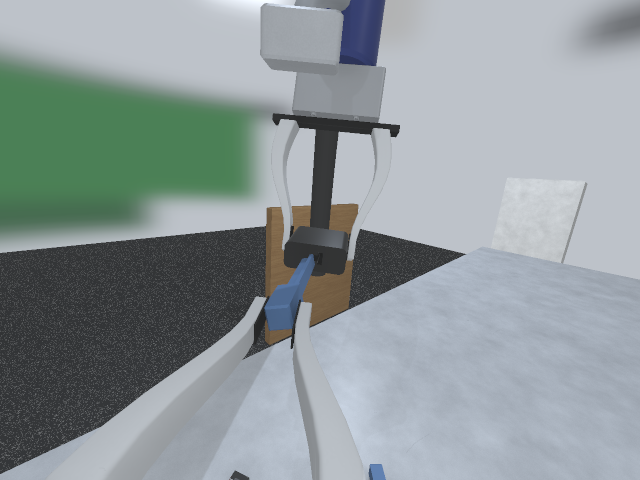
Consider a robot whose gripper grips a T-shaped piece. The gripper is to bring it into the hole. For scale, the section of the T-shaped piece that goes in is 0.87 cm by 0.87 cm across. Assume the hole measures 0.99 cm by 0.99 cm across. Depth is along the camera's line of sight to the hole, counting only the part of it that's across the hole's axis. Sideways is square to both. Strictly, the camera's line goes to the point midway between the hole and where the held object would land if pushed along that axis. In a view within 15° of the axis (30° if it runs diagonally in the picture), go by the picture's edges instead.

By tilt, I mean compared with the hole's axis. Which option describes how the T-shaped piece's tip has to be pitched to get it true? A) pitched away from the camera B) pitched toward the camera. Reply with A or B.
B

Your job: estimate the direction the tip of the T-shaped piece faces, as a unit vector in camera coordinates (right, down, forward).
[0.11, -0.23, 0.97]

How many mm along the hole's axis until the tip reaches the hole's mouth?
3.3 mm

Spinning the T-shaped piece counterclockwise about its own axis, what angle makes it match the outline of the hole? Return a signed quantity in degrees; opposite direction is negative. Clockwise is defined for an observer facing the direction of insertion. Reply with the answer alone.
-15.7

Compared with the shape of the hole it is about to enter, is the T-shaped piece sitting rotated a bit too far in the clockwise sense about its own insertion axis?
No

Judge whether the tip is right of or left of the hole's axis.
Left

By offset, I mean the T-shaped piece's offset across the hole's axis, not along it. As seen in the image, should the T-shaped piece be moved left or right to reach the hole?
Right

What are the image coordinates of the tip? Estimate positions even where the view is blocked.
(308,260)

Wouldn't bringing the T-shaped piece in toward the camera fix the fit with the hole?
Yes

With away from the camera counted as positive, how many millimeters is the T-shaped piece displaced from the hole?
2.1 mm

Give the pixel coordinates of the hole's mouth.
(315,258)

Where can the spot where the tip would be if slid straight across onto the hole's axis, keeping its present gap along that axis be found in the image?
(315,260)

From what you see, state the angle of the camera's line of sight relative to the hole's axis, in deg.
24.4°

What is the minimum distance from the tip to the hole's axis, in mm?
5.2 mm
